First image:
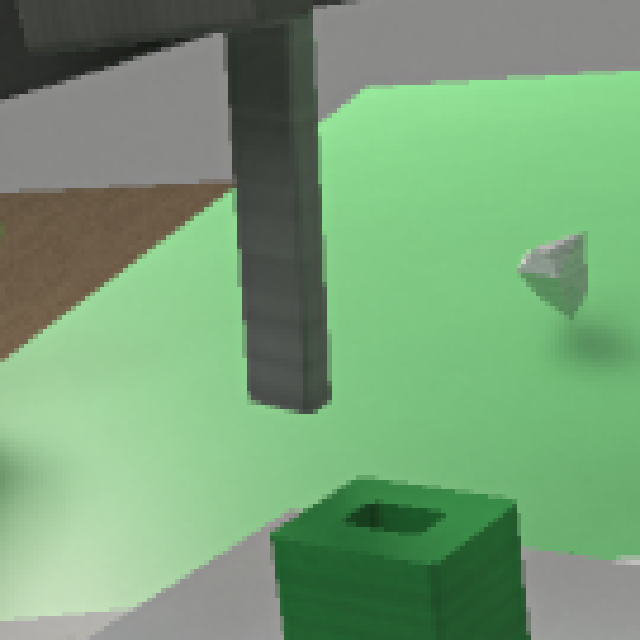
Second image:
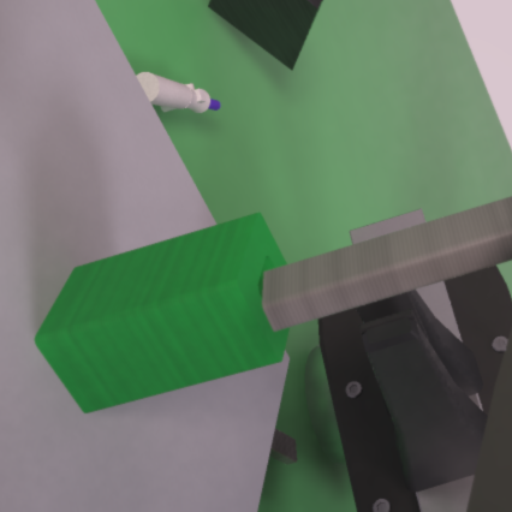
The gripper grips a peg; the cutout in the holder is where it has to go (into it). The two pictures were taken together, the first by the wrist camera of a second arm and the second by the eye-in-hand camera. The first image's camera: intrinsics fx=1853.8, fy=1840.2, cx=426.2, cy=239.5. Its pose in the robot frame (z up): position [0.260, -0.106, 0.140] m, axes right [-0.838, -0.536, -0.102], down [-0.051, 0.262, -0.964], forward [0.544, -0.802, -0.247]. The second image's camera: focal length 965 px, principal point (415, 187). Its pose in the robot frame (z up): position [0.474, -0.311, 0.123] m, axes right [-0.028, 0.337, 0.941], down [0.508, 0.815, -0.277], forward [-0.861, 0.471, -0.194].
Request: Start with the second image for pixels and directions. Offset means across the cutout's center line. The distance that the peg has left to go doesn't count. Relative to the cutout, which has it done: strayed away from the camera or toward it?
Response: toward
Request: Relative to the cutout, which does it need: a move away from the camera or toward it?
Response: away
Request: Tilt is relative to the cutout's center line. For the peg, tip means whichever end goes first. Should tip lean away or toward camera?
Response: away
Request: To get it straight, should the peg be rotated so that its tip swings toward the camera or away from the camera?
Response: Away from the camera
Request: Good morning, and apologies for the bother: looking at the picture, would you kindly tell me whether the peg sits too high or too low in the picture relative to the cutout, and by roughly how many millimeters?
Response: Too low, by 2.1 mm
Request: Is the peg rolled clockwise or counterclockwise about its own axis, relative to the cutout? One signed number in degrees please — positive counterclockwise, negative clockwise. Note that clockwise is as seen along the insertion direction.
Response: 2
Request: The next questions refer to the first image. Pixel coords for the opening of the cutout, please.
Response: (394, 517)
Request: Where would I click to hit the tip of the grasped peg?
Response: (289, 399)
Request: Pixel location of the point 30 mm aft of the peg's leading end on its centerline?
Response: (273, 124)
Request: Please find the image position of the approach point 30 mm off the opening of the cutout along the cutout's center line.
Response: (359, 215)
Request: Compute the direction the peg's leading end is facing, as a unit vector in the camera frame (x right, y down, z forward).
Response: [0.02, 0.93, 0.36]
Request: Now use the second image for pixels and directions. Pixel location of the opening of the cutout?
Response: (269, 284)
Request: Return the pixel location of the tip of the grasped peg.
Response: (269, 301)
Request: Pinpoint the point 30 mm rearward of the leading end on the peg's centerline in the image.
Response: (494, 232)
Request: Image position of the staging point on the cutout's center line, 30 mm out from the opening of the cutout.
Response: (460, 230)
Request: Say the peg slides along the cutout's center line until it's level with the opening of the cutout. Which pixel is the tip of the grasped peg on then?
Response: (219, 314)
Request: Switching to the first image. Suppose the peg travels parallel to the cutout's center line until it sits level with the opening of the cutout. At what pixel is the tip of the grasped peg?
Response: (297, 462)
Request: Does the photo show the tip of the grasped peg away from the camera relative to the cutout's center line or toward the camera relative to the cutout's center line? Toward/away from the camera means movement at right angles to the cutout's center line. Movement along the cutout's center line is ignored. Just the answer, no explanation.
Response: Away
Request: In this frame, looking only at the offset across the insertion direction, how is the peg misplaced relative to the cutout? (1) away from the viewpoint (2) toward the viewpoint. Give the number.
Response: 1
